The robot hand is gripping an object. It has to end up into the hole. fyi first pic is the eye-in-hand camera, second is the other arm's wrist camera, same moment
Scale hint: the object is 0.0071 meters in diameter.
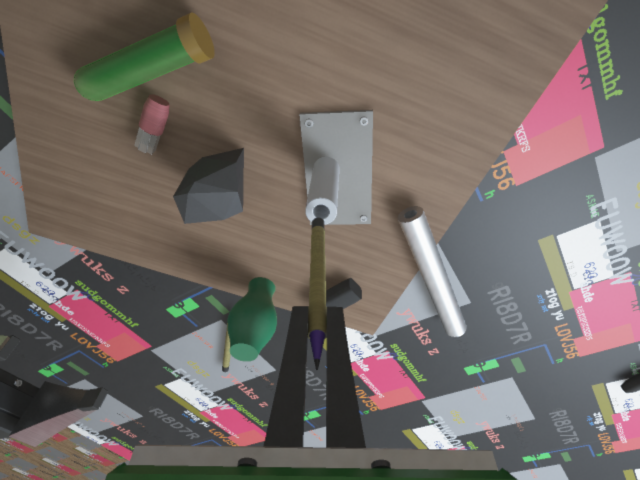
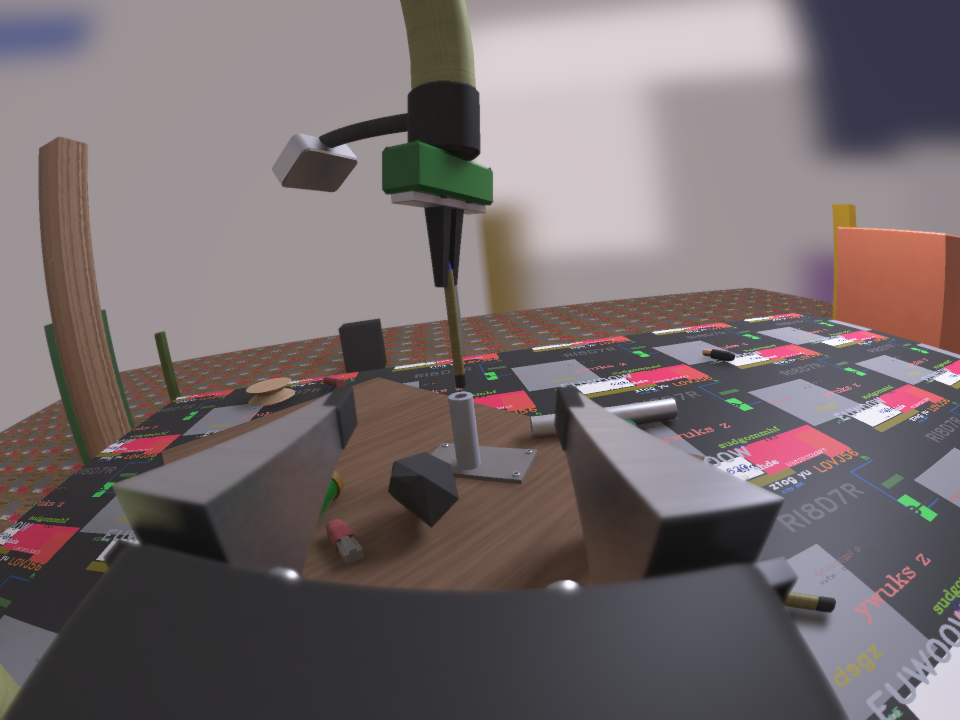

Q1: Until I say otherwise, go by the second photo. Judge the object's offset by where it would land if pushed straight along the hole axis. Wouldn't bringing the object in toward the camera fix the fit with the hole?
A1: No
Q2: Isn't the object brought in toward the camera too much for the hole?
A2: Yes
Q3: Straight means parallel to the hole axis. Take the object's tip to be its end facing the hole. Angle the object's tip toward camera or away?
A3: away
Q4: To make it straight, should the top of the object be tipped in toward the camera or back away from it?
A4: It should be tipped 4 degrees in toward the camera.
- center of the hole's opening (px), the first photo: [321, 211]
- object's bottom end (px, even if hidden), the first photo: [318, 222]
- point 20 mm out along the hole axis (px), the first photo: [318, 232]
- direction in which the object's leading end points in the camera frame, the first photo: [-0.01, -0.56, 0.83]
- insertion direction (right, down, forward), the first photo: [0.06, -0.59, 0.80]
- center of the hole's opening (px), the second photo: [460, 395]
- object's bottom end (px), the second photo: [461, 387]
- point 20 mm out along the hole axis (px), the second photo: [456, 368]
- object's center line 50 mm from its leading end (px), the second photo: [452, 315]
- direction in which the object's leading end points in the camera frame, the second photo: [0.11, 0.98, 0.18]
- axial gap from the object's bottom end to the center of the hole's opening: 6.7 mm
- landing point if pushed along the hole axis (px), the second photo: [462, 396]
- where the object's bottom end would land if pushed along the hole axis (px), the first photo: [319, 215]
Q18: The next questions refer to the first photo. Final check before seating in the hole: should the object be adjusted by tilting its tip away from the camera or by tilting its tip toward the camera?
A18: It should be adjusted by tilting its tip 3° toward the camera.
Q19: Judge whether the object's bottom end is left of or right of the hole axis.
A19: left
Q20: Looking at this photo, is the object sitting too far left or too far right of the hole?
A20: It's sitting too far left.
